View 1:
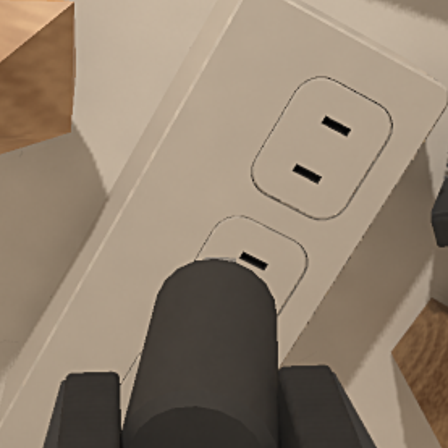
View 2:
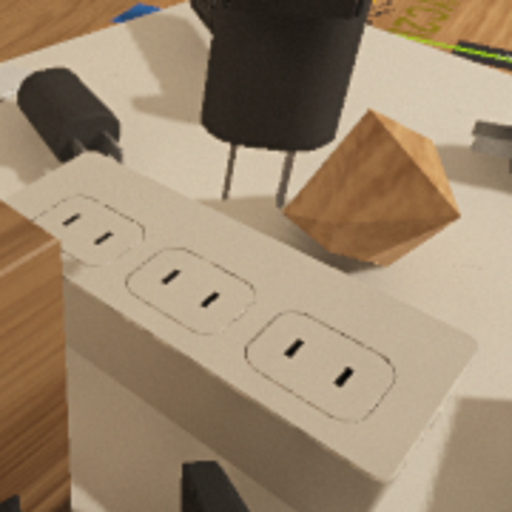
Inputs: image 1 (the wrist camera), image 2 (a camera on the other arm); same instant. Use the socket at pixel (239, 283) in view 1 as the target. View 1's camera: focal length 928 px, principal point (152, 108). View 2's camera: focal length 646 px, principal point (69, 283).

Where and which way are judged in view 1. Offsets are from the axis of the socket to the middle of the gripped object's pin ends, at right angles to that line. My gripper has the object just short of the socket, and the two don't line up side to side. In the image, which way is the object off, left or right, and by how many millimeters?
Left, 4 mm

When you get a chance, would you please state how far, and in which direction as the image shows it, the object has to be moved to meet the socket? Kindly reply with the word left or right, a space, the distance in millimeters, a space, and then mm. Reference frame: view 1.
right 4 mm

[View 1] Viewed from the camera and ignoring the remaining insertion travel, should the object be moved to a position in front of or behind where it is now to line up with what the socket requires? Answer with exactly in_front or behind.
behind

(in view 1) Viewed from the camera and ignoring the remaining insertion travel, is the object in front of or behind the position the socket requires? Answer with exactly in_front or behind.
in_front

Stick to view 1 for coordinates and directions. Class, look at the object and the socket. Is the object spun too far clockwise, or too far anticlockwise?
anticlockwise

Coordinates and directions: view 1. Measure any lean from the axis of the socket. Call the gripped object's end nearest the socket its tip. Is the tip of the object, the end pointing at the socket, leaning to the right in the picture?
Yes

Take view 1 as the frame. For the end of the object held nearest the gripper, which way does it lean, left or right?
left

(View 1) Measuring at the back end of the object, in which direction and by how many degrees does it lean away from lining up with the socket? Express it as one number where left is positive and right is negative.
+8°
